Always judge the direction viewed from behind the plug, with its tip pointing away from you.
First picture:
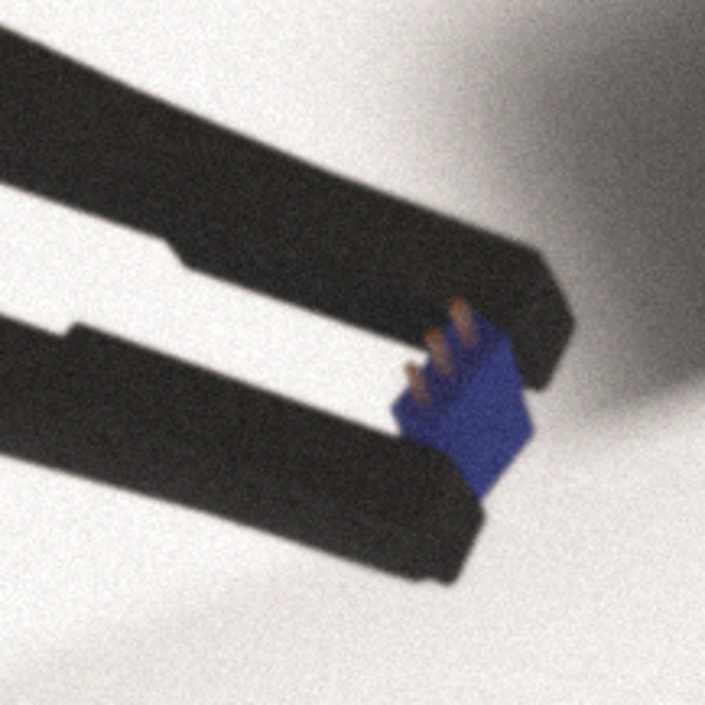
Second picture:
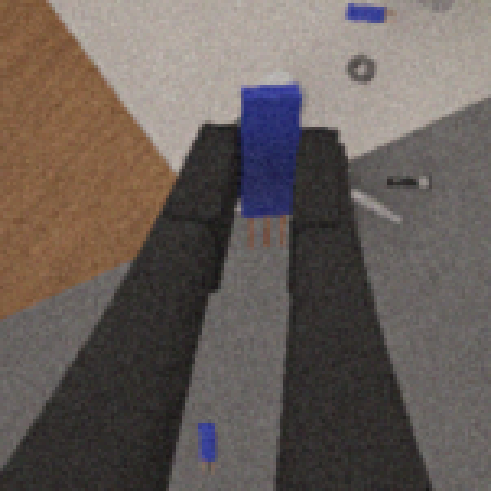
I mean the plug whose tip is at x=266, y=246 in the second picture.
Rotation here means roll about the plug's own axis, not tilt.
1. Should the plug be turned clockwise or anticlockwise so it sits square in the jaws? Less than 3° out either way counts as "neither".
clockwise
